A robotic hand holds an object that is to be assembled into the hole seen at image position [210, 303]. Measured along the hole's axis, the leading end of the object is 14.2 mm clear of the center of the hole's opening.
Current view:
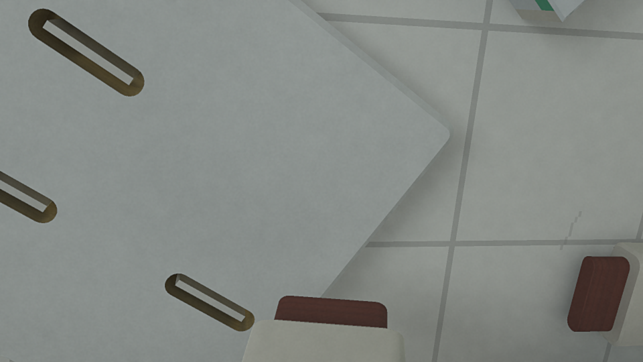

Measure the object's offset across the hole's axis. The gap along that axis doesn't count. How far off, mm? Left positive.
-24 mm
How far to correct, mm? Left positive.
24 mm
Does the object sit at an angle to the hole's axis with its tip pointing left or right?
right
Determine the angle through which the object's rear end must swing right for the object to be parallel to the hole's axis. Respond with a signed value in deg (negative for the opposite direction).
+16
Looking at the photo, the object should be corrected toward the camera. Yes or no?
No
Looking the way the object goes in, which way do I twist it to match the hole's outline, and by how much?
Clockwise, 38°
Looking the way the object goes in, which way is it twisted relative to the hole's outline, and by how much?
Counterclockwise, 38°
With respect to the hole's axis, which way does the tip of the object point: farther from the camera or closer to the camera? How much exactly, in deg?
closer, 7°
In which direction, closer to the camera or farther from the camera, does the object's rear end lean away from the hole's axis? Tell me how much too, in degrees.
farther, 7°
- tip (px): (332, 308)
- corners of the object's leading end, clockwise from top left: (278, 293), (387, 301), (385, 322), (279, 314)
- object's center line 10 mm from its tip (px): (327, 345)
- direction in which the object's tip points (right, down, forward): [0.10, -0.45, 0.89]
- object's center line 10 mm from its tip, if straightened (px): (342, 339)
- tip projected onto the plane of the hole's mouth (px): (320, 272)
